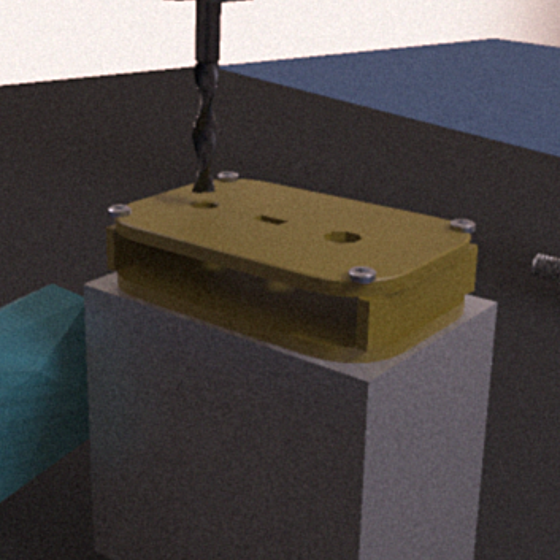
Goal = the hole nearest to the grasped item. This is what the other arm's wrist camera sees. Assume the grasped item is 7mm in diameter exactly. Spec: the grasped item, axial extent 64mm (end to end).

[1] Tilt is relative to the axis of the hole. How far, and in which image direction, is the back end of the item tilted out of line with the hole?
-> 2° to the right
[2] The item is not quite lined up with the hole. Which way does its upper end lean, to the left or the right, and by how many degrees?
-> To the right, 2°
